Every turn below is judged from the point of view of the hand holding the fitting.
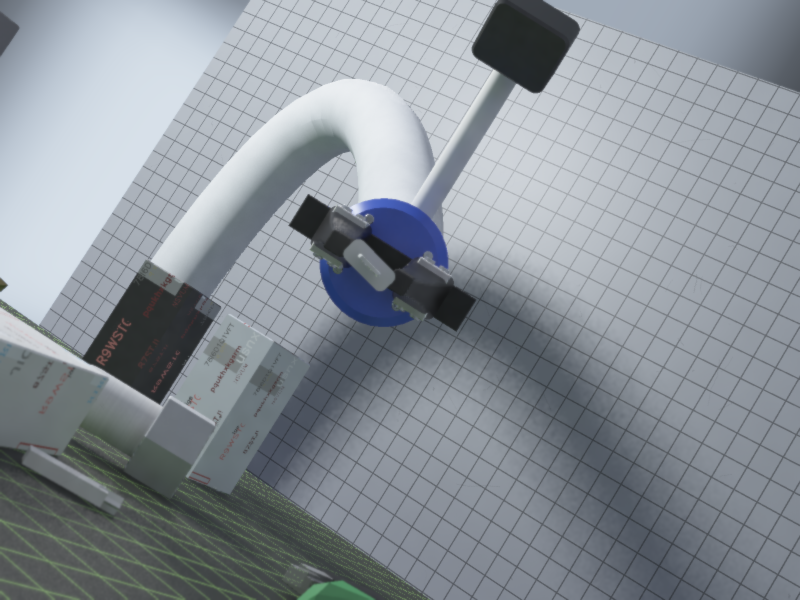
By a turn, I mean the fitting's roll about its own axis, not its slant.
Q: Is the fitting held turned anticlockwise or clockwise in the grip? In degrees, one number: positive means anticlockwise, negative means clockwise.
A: +13
